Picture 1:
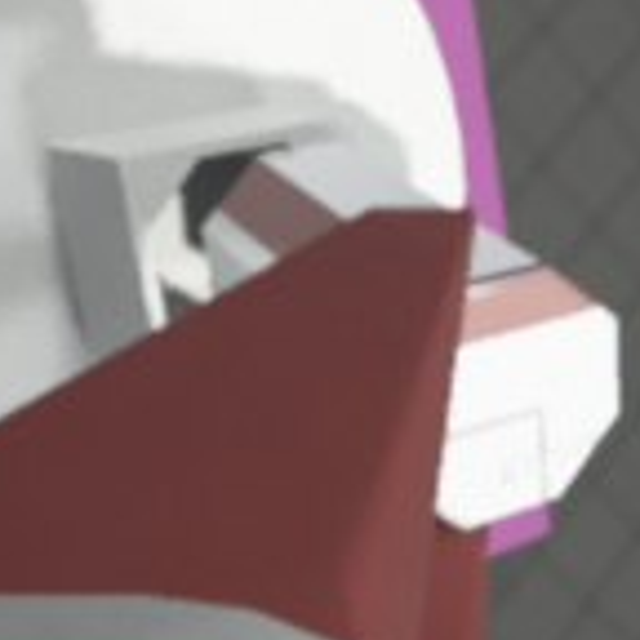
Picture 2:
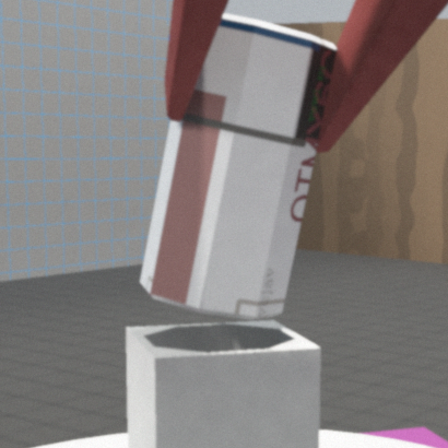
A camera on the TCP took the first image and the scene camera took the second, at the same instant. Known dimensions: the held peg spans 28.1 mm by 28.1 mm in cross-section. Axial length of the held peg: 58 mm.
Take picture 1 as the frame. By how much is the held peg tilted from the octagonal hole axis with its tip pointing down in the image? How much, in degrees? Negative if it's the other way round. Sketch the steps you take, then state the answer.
Tip at x=307, y=244
50 mm back along its center line: x=475, y=375
If it were straight, that would be at x=494, y=291
The difference has a component of 86.9 px down in the image
At about 9.04 px/mm, that's 86.9 / 9.04 = 9.6 mm
Its rear end leans asin(9.6 / 50) = 11° that way, so its tip points up in the image
=> -11
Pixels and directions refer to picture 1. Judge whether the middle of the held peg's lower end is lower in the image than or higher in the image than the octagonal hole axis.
higher
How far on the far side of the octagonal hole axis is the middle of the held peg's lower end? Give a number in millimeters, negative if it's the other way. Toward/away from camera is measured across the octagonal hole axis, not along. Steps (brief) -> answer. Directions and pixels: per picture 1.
Picture 1: tip at x=307, y=244, octagonal hole at x=261, y=252
Picture 2: tip at x=210, y=301, octagonal hole at x=220, y=337
Let g be the gap along the axis, d the offset away from picture 1's camera, and s the offset downward in picture 1
s ≈ -2.8 mm
In picture 1 it looks 5.5 mm out along the axis: 0.39 g + 0.92 d + 0.02 s = 5.5
In picture 2 it looks 7.5 mm out along the axis: 0.98 g + 0.19 d - 0.05 s = 7.5
Solving: g = 6.9 mm, d = 3.1 mm
=> 3.1
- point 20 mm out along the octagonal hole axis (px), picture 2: x=219, y=242
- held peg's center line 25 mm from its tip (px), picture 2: x=233, y=186
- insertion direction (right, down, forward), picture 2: [-0.03, 0.99, 0.16]
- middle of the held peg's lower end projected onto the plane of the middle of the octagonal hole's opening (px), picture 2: x=210, y=334
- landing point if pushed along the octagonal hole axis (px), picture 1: x=287, y=239
